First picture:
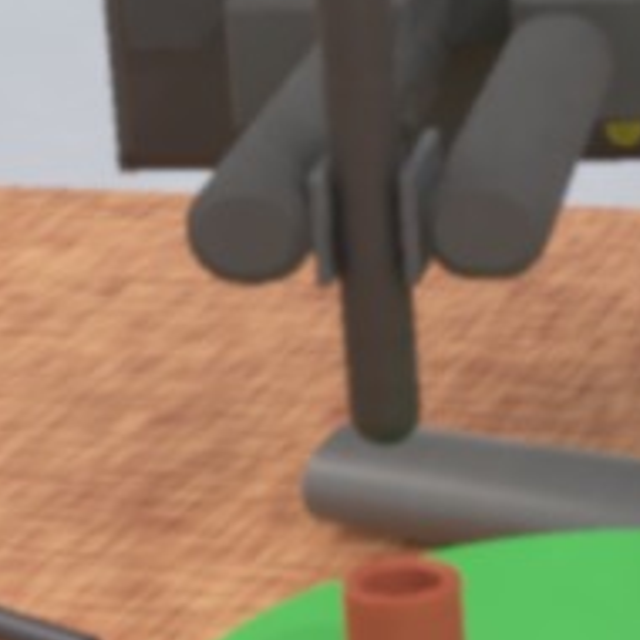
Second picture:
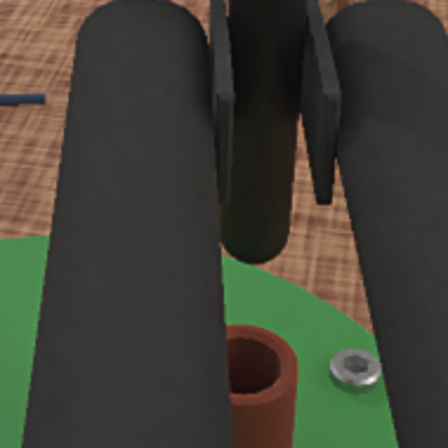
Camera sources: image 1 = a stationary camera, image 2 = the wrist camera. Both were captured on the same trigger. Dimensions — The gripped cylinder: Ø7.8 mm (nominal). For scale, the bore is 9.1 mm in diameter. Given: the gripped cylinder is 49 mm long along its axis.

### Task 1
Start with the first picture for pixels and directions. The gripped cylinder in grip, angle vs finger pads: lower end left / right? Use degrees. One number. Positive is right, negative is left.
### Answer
1

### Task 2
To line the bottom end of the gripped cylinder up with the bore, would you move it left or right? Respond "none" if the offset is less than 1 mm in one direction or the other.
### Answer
none
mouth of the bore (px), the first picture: (401, 577)
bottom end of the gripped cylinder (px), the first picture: (387, 443)
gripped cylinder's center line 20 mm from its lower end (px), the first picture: (373, 260)
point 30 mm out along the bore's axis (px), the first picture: (383, 307)
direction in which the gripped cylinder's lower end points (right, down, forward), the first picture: [0.06, 0.95, 0.31]
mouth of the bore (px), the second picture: (242, 360)
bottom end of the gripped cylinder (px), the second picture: (252, 256)
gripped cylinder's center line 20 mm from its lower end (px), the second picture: (261, 99)
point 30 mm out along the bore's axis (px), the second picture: (252, 141)
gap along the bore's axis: 15.1 mm
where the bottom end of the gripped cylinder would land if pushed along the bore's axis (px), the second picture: (247, 360)
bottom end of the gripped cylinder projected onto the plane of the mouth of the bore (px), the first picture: (396, 577)

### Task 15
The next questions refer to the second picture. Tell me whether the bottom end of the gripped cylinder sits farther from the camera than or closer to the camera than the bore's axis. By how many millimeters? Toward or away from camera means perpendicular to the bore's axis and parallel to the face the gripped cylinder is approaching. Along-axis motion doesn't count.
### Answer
0.1 mm farther
